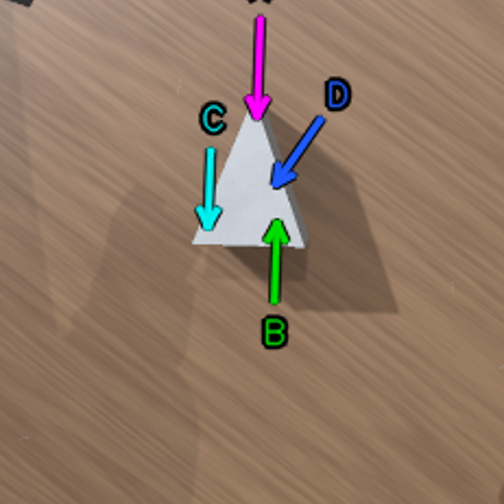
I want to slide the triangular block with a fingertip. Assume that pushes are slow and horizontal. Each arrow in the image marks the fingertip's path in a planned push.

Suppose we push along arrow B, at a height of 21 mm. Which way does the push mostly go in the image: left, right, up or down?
up

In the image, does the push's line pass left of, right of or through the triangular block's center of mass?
Right of it

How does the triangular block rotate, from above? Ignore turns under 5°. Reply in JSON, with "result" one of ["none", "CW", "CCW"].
{"result": "CCW"}
